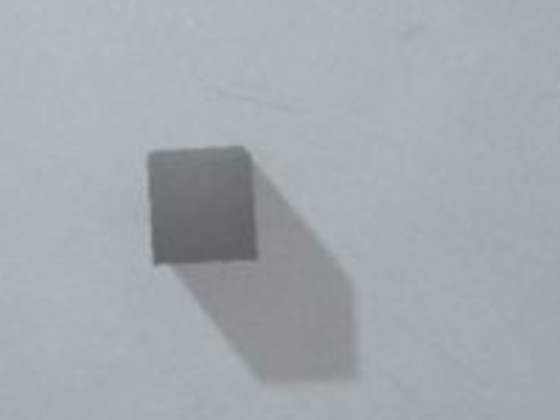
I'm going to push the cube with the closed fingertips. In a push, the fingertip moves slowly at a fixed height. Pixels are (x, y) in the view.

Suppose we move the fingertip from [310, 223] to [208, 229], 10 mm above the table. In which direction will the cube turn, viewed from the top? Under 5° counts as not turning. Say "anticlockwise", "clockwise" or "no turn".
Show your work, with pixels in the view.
In the view, it goes mostly left.
The center of mass is at [200, 202].
The push's line passes below the center of mass.
Pushing left, below the center of mass, turns it clockwise.
Answer: clockwise
